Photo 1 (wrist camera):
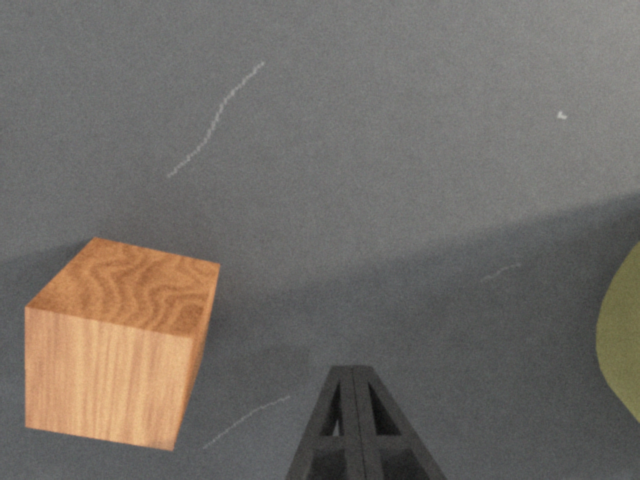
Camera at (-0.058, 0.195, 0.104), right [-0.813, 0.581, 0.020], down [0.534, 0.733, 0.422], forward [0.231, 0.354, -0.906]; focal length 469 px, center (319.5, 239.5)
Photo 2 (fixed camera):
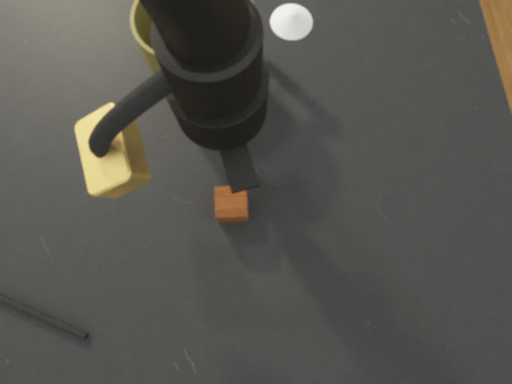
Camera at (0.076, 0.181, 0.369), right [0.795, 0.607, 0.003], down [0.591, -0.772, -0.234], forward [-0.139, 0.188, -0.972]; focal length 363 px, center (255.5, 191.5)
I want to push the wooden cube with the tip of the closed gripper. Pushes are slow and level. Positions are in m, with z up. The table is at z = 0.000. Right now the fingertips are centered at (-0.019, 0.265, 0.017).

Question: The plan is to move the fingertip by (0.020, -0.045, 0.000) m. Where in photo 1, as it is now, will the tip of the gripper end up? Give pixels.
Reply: (158, 298)

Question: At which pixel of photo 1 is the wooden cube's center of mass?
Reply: (131, 338)

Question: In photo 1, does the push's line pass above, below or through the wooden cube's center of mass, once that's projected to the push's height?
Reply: Above it

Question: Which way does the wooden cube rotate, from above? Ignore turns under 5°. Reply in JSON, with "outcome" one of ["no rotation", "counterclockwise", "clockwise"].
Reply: {"outcome": "counterclockwise"}
